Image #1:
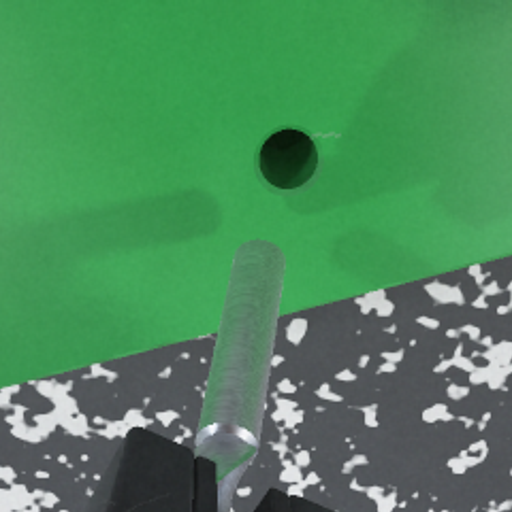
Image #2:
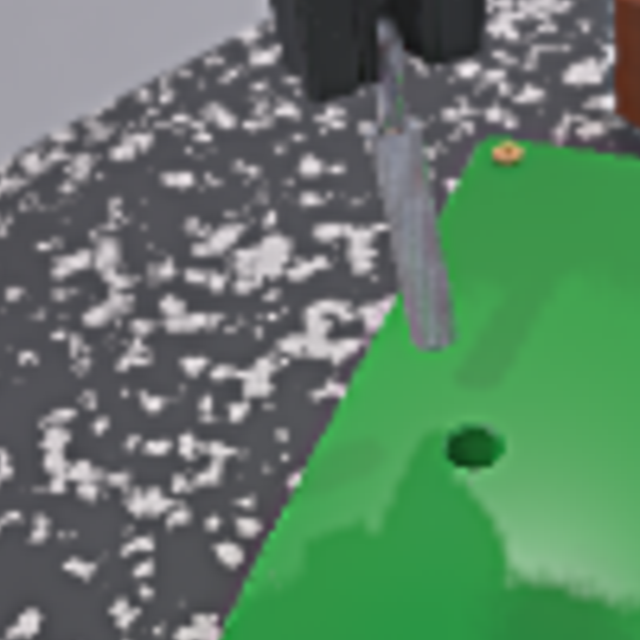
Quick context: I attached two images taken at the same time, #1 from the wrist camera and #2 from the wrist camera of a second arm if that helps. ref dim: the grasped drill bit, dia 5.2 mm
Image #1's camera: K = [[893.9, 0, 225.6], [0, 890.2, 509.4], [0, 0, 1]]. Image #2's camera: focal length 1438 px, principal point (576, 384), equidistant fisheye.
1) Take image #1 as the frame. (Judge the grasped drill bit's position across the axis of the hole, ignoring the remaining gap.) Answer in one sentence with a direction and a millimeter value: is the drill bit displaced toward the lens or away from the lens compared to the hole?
It is displaced 5.8 mm away from the lens.

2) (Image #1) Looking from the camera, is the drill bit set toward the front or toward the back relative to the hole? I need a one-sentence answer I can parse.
It is set toward the back.

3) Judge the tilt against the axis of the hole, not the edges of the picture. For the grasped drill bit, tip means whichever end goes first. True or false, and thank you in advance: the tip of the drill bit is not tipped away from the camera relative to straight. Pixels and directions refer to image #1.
True

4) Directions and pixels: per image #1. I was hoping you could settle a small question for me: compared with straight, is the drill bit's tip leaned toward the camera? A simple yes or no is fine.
Yes

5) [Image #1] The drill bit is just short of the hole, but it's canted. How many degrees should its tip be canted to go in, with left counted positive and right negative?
+10°

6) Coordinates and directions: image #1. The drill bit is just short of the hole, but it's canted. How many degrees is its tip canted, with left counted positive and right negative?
-10°
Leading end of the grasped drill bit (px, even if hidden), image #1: (260, 258)
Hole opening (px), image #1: (288, 161)
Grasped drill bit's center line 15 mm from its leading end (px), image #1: (241, 361)
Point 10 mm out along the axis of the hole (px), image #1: (294, 195)
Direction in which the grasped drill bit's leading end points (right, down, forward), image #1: [0.13, -0.79, 0.60]
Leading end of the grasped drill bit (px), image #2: (436, 342)
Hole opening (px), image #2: (473, 445)
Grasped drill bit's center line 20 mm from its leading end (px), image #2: (402, 171)
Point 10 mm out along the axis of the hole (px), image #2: (469, 379)
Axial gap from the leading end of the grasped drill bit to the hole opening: 9.9 mm
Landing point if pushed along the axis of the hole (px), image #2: (441, 406)
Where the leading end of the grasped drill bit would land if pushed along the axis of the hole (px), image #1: (257, 221)

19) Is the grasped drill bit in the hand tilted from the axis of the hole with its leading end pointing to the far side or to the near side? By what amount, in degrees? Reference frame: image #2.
14 degrees to the near side

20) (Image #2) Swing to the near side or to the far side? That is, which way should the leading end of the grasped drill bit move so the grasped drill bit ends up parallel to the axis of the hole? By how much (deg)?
14 degrees to the far side
